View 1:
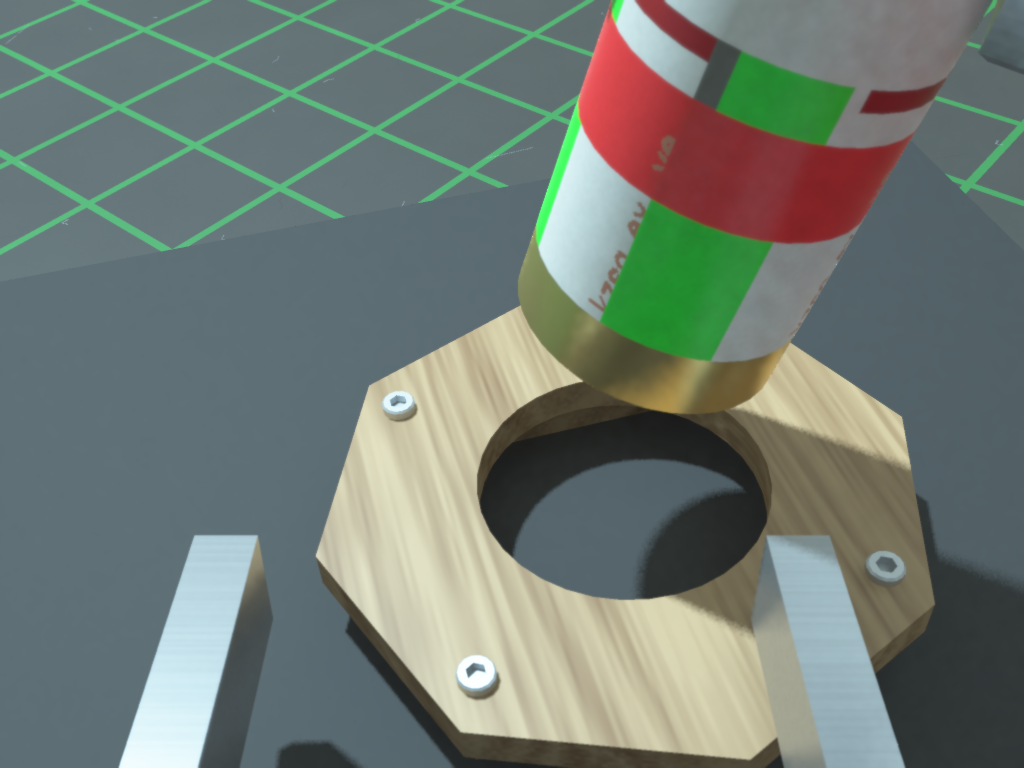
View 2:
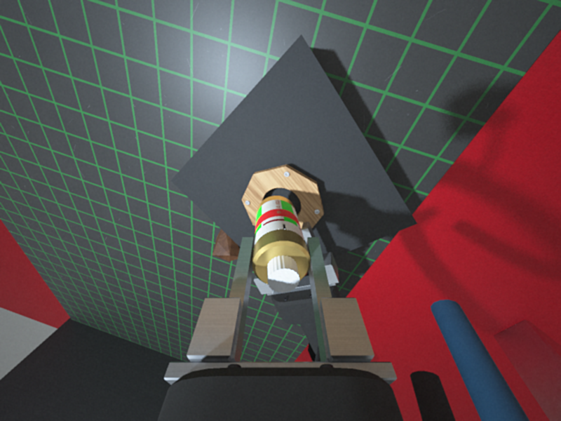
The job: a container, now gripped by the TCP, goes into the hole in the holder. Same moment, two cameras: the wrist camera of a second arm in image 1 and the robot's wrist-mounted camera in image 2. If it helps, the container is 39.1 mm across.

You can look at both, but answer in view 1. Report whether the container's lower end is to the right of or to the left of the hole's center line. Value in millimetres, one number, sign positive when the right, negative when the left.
2.0

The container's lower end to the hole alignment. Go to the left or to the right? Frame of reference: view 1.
left

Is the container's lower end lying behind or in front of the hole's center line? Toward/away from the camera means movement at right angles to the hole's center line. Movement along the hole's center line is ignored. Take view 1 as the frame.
behind

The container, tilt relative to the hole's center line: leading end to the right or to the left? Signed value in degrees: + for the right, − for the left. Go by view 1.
-17
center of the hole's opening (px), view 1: (622, 478)
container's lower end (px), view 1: (643, 323)
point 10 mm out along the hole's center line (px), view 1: (624, 434)
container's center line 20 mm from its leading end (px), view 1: (692, 215)
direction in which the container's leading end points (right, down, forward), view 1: [-0.25, 0.69, 0.68]
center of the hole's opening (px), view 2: (281, 205)
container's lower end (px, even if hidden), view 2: (275, 212)
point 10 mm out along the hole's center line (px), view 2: (279, 210)
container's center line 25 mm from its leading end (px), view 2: (277, 225)
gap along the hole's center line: 26.5 mm
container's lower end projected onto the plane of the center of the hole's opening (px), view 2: (281, 200)
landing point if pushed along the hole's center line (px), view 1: (636, 447)
